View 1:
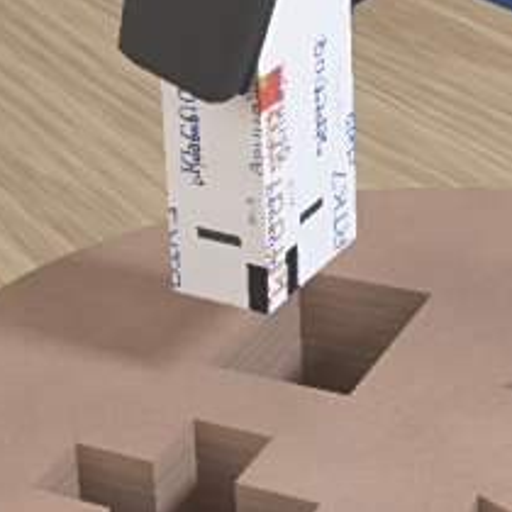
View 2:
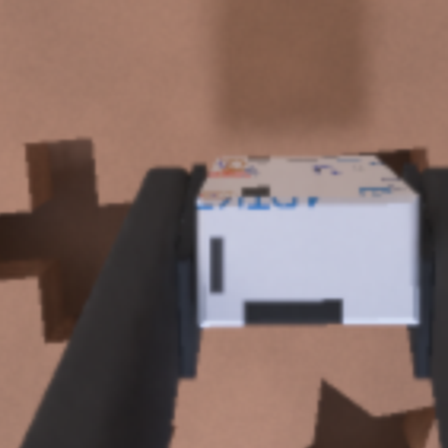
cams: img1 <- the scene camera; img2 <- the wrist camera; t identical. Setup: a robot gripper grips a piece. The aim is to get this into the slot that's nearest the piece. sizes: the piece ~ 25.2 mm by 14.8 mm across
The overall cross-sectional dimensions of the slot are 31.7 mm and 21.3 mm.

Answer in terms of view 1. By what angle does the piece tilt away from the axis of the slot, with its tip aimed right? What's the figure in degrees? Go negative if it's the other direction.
-0.1

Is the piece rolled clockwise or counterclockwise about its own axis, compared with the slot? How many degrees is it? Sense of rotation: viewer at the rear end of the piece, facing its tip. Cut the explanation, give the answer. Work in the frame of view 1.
clockwise, 4.4°

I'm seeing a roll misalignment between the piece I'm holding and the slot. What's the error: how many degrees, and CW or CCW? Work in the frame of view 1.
4.4° CW

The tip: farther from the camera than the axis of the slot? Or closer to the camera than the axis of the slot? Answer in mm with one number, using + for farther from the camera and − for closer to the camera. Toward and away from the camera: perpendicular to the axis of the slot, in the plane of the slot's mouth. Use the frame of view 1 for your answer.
-5.1
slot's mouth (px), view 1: (321, 328)
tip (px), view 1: (266, 267)
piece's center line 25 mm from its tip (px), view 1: (259, 101)
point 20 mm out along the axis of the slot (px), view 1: (317, 200)
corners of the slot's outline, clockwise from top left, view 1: (297, 269), (432, 294), (349, 395), (205, 364)
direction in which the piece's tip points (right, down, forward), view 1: [0.08, 0.94, 0.33]
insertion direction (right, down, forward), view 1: [0.08, 0.95, 0.31]
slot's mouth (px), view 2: (340, 216)
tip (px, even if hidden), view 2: (296, 202)
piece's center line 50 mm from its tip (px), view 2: (305, 246)
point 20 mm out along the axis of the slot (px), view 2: (349, 231)
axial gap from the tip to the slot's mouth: 12.3 mm
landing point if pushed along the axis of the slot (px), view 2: (293, 194)
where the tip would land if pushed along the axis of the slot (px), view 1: (270, 346)
